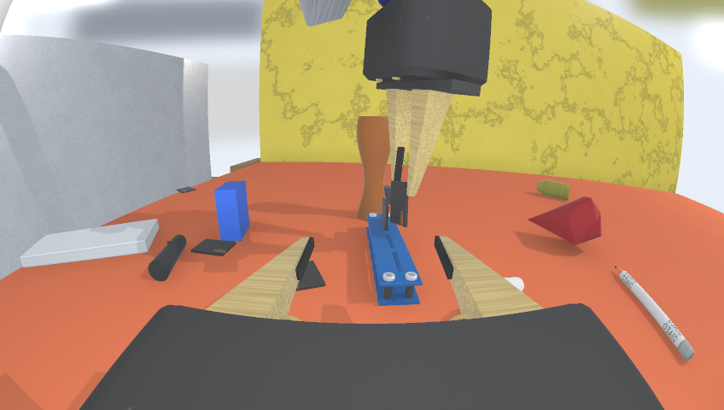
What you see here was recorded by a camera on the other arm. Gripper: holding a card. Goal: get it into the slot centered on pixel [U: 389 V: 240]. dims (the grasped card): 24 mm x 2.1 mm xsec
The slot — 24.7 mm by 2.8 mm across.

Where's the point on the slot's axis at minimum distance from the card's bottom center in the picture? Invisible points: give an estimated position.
(390, 230)
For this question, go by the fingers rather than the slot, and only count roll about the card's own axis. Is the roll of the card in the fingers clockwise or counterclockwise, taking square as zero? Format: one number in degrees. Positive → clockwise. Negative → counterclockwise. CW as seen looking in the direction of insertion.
-5
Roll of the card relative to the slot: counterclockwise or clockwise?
counterclockwise
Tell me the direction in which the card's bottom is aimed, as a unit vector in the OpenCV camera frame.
[-0.01, 0.99, 0.11]
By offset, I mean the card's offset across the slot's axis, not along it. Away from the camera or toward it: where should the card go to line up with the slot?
Toward it
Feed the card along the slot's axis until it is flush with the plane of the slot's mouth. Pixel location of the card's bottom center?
(397, 233)
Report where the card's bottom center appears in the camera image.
(398, 224)
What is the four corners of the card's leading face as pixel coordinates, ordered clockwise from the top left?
(390, 221), (392, 221), (407, 227), (404, 227)
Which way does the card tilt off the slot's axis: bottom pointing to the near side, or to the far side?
near side
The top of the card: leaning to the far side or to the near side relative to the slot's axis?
far side
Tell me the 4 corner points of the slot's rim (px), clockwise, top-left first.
(385, 233), (389, 233), (394, 247), (390, 247)
